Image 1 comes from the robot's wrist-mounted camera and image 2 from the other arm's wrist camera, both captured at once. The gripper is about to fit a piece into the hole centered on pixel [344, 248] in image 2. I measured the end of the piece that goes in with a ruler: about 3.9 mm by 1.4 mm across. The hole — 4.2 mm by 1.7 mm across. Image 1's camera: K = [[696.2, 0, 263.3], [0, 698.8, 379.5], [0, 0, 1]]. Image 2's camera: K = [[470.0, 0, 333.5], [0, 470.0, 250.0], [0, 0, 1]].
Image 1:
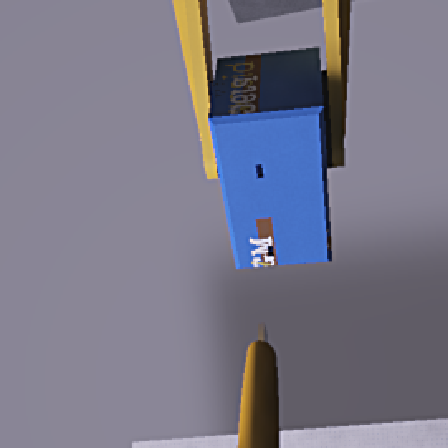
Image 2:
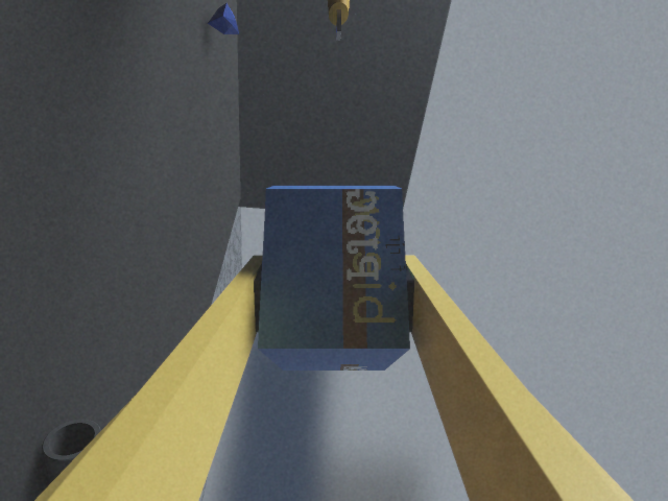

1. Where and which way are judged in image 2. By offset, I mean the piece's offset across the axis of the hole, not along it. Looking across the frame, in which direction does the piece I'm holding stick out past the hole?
To the left.

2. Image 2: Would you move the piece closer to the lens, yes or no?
No
